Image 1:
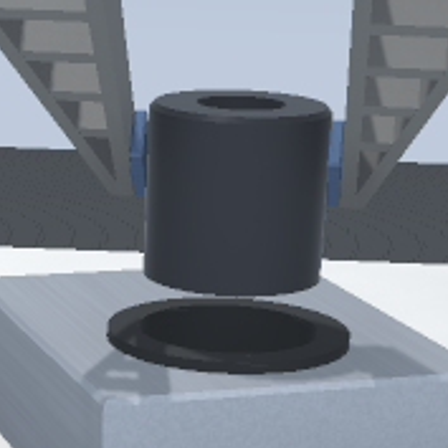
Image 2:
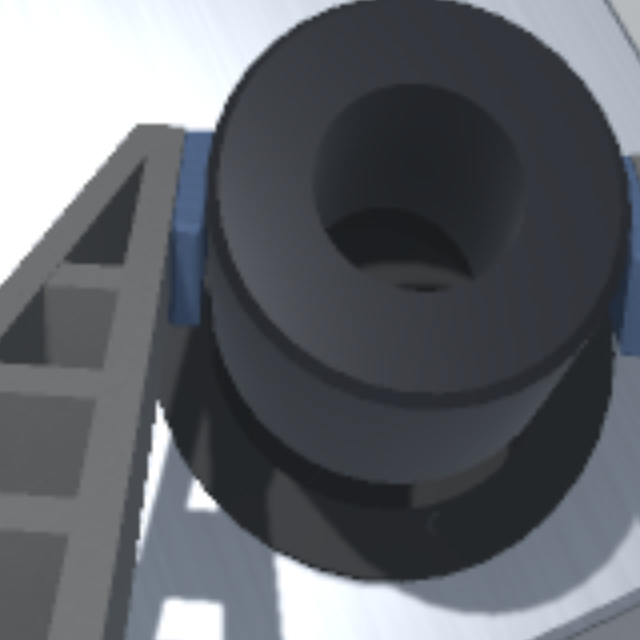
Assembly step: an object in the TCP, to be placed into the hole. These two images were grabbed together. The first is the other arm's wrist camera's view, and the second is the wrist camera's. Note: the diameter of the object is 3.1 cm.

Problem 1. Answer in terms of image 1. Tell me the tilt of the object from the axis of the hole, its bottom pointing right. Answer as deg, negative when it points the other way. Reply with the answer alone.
0
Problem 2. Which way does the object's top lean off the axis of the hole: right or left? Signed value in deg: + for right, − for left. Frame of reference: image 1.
0
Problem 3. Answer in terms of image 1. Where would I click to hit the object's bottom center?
(231, 274)
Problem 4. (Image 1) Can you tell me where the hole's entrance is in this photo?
(228, 327)
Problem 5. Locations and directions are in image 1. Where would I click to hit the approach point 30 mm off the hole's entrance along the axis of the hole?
(238, 156)
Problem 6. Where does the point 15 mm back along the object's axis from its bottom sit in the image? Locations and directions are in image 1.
(236, 188)
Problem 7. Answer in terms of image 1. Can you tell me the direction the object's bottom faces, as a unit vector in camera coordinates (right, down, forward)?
[-0.03, 0.91, 0.40]
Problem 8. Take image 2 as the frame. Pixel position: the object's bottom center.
(387, 294)
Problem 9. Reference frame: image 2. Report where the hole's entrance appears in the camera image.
(380, 322)
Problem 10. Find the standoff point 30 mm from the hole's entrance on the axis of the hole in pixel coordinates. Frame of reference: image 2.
(407, 222)
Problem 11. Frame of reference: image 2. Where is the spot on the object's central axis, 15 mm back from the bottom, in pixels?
(402, 243)
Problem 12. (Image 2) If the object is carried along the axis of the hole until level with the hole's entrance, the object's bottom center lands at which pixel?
(380, 322)
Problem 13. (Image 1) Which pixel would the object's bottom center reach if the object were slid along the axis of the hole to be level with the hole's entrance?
(228, 327)
